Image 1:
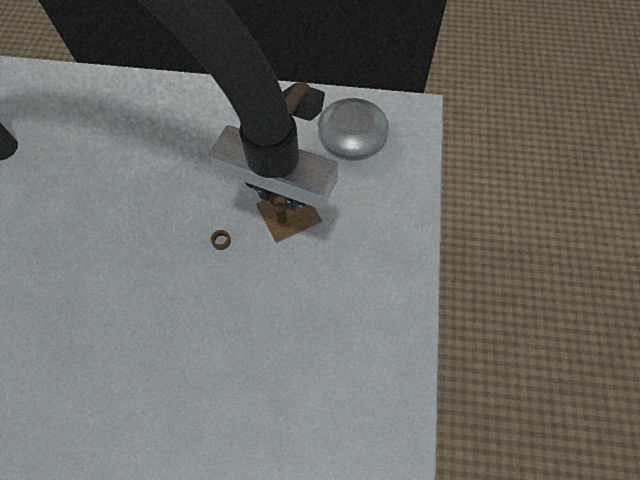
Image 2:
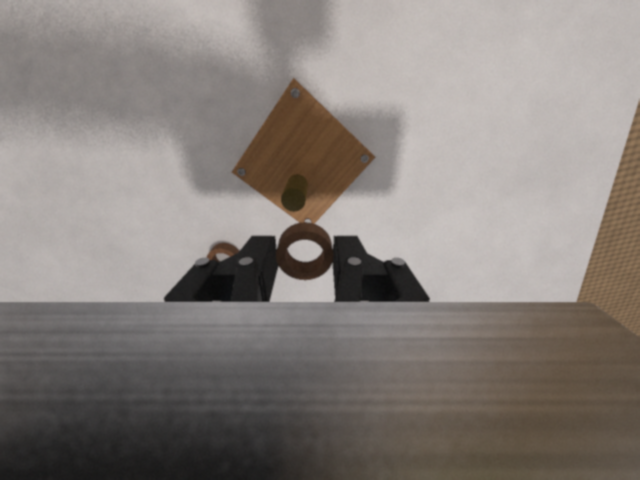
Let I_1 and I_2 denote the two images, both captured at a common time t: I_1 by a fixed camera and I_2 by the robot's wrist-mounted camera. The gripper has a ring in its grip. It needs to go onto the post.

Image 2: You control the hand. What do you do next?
Shift the ring 10.5 mm to the left and 8.7 mm toward the viewer. Then push it straight on.

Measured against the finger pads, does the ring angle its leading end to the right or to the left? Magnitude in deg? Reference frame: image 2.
left, 2.0°
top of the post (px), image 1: x=280, y=207
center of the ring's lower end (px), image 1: x=280, y=202
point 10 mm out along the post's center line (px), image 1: x=279, y=203
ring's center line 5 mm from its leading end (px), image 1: x=280, y=200
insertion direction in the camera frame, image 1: [0.00, 0.43, 0.90]
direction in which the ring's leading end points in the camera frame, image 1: [-0.04, 0.44, 0.90]
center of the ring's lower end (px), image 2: x=305, y=246
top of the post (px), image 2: x=293, y=200
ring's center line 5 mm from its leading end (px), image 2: x=305, y=251
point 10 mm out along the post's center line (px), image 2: x=291, y=206
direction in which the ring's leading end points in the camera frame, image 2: [-0.04, -0.47, 0.88]
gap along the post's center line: 34.7 mm
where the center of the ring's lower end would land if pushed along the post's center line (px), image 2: x=308, y=217
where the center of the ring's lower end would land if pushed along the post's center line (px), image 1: x=282, y=216

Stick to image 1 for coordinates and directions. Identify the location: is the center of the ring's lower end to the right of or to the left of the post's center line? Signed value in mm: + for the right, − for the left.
+1.2

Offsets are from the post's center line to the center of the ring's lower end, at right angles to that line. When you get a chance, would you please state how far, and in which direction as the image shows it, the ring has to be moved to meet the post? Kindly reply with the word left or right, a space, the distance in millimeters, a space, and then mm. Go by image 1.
left 1.2 mm
